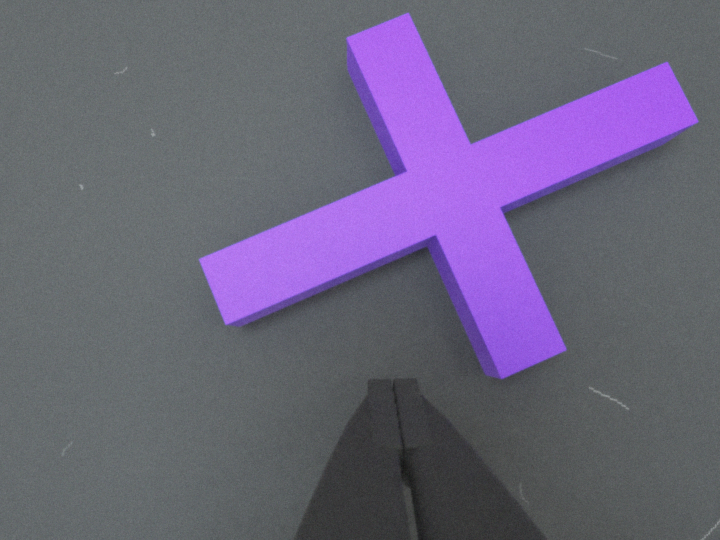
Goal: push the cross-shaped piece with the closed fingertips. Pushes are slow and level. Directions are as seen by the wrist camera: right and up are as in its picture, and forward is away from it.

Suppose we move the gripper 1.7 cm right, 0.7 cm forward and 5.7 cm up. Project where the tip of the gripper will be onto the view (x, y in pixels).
(450, 183)

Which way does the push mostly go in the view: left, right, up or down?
up

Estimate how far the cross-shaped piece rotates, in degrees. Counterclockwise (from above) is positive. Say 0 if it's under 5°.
0

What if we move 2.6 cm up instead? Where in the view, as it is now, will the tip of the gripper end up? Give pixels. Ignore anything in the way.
(392, 297)
